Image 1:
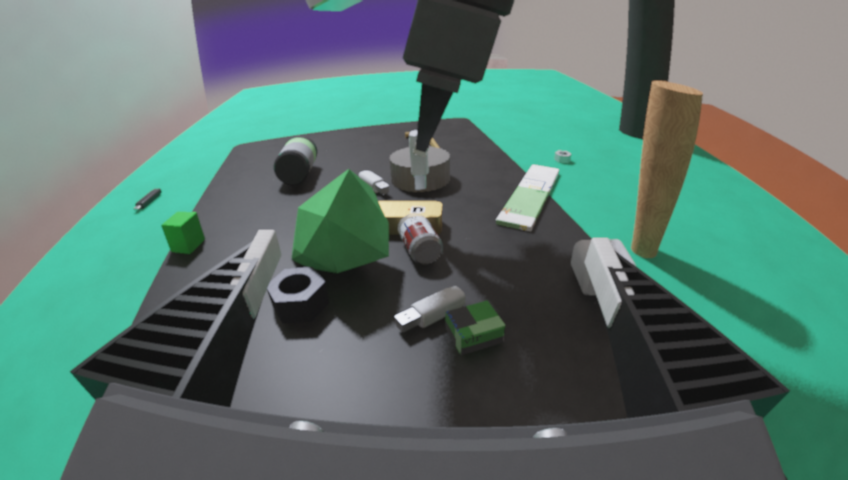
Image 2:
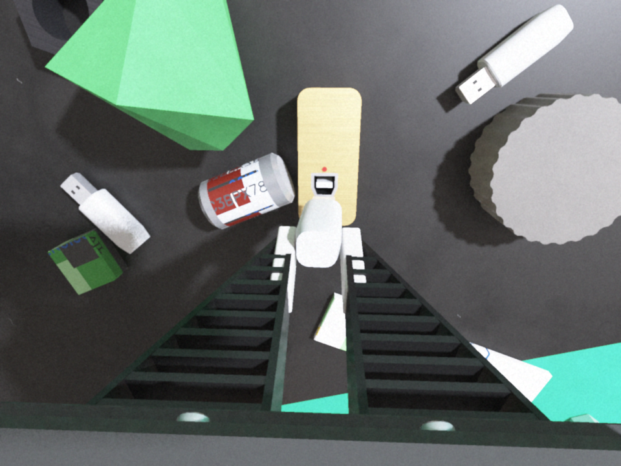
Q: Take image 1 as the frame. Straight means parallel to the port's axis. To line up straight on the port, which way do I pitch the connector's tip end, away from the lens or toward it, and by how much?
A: Toward the lens, 2°

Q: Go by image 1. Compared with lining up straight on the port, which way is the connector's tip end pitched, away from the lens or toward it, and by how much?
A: Away from the lens, 2°

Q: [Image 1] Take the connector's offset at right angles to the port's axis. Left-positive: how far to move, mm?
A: 3.2 mm

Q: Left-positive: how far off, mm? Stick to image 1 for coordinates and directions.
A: -3.2 mm
